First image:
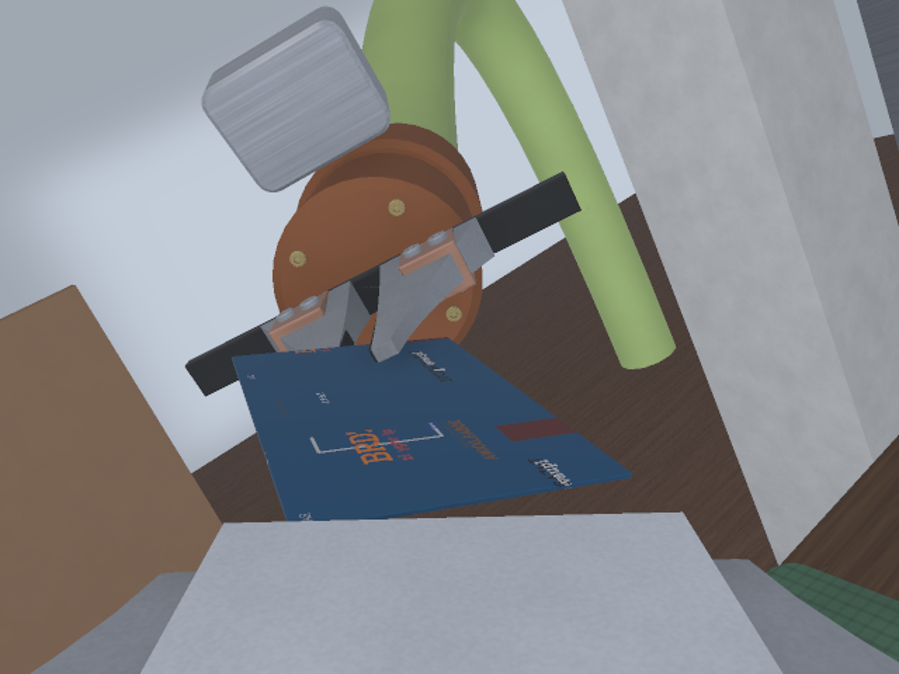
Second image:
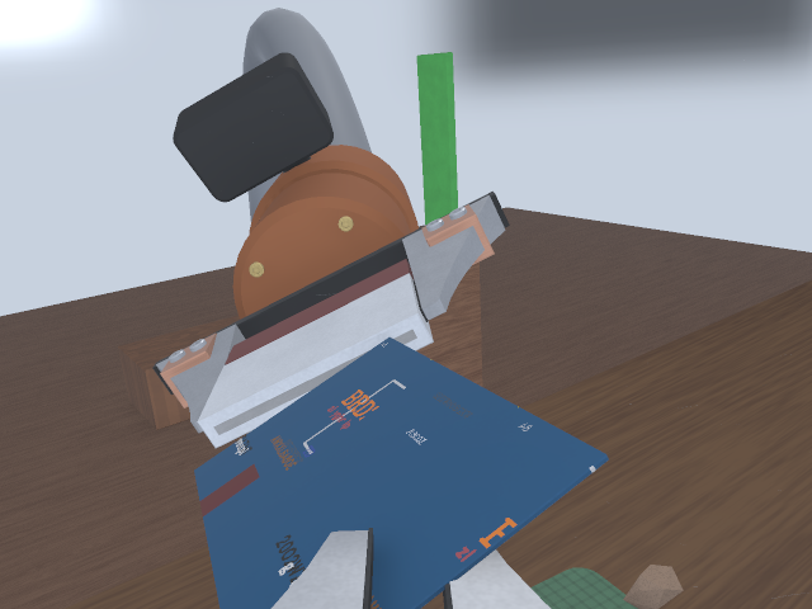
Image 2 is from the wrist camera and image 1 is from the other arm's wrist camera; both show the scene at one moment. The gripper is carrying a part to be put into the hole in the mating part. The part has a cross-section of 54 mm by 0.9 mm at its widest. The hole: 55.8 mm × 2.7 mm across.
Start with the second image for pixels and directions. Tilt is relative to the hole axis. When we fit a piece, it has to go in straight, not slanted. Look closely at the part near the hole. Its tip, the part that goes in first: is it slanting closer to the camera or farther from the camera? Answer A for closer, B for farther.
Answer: B
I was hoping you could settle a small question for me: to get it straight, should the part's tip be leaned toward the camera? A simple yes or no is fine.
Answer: Yes
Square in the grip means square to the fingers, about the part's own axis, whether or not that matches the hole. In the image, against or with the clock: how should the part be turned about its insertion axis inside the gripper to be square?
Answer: with the clock
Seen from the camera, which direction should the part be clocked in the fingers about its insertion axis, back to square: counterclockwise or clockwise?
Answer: clockwise
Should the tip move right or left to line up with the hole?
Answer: Right
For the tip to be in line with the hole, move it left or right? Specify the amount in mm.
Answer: 3 mm right
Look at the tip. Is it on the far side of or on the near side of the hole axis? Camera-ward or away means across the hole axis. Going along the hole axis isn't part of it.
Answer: Far side
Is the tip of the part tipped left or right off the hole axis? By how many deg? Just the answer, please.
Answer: 14.6° left
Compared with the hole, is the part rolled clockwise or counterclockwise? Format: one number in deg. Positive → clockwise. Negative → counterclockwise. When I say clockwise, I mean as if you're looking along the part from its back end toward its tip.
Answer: -1.7
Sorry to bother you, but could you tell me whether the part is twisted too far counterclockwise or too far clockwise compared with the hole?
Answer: Counterclockwise
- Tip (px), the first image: (474, 502)
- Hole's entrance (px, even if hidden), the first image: (453, 544)
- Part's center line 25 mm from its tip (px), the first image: (421, 439)
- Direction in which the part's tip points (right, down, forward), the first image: [0.34, 0.27, -0.90]
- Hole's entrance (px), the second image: (313, 383)
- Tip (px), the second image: (296, 402)
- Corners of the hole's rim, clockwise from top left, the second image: (213, 427), (412, 329), (417, 338), (219, 435)
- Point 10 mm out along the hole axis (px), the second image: (311, 401)
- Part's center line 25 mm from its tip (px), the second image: (321, 435)
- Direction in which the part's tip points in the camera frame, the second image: [-0.34, -0.15, 0.93]
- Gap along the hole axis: 10 mm
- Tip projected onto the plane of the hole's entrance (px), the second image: (299, 384)
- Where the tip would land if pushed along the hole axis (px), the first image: (477, 535)
